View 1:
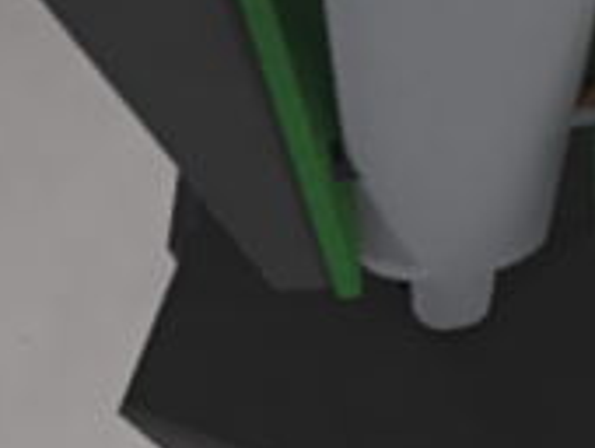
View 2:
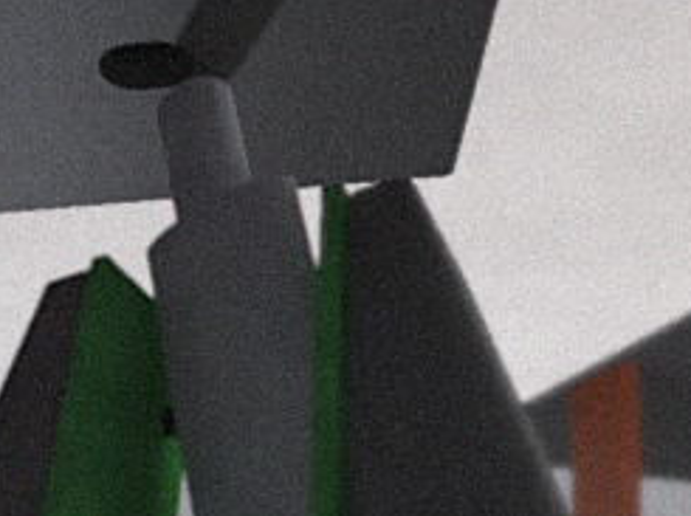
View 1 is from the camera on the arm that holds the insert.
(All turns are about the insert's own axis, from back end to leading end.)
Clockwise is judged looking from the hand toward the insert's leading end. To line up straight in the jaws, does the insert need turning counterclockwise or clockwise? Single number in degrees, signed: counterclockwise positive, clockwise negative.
-9
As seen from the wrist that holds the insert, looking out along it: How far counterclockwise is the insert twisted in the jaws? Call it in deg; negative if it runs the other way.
9
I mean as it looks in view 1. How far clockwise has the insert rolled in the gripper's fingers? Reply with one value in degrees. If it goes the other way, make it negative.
-9
